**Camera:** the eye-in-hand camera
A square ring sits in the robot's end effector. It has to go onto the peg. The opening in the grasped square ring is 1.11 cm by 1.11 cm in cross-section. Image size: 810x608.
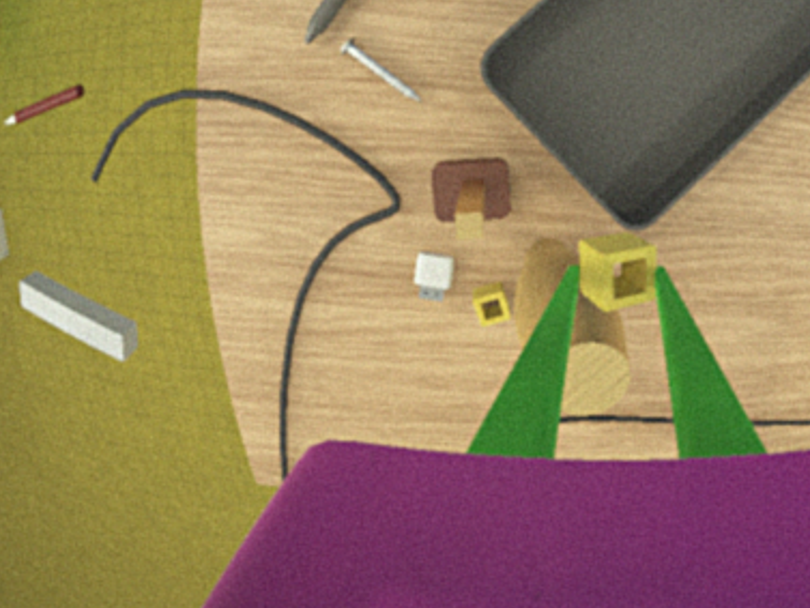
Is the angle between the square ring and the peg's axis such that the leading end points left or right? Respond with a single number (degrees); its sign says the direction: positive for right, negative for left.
-15.2

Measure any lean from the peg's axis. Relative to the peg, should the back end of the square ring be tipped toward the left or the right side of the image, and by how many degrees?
Toward the left side, 15.2 degrees

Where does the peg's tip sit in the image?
[469, 226]

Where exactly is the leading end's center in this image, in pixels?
[604, 261]

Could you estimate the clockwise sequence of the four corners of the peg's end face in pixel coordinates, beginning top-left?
[454, 214], [481, 212], [483, 238], [457, 240]

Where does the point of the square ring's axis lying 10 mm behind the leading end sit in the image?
[620, 272]

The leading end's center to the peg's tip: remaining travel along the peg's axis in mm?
Unclear at this size: roughly 43 to 65 mm. A closer look would settle it.

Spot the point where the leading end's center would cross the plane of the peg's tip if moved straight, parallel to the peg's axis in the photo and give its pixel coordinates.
[578, 217]

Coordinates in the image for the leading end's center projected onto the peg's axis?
[463, 275]
